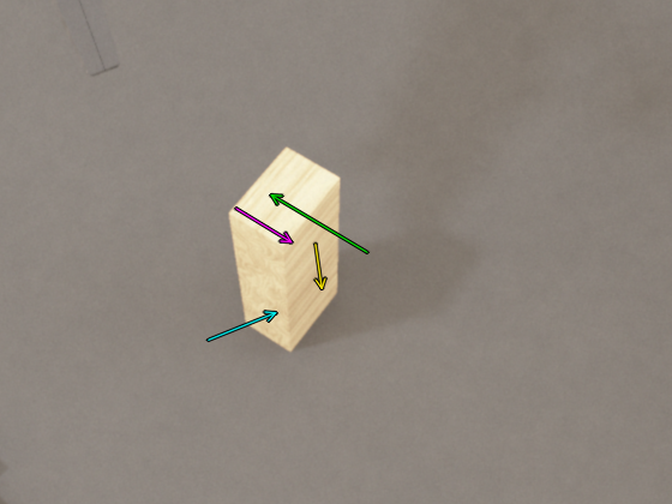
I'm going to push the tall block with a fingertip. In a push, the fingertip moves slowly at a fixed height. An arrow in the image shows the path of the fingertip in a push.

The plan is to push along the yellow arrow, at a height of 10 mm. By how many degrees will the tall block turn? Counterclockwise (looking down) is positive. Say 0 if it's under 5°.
-22
